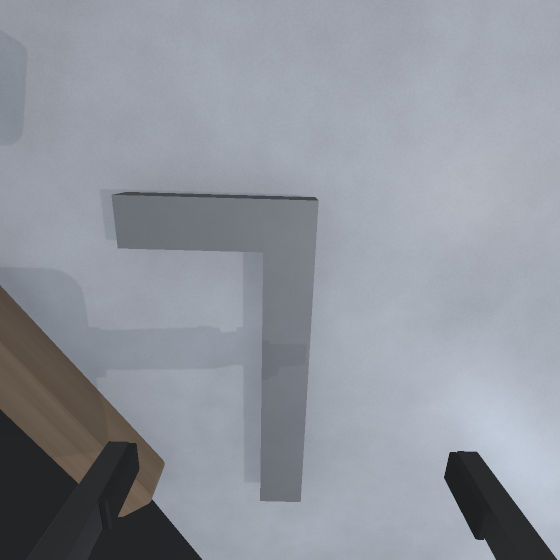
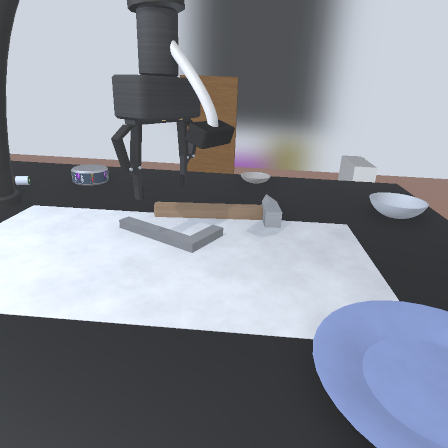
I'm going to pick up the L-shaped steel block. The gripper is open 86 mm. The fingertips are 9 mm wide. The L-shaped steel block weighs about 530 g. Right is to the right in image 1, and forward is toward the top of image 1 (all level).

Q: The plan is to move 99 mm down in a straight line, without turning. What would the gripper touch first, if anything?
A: The table
